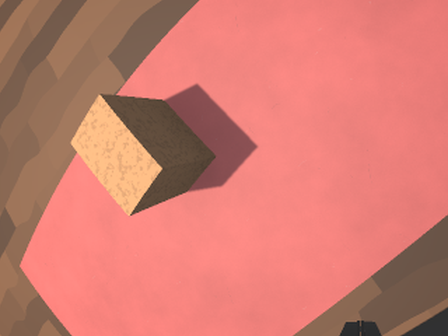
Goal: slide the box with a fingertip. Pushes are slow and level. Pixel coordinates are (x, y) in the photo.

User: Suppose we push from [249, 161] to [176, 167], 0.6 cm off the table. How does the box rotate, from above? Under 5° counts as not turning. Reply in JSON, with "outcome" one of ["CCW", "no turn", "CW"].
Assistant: {"outcome": "CW"}
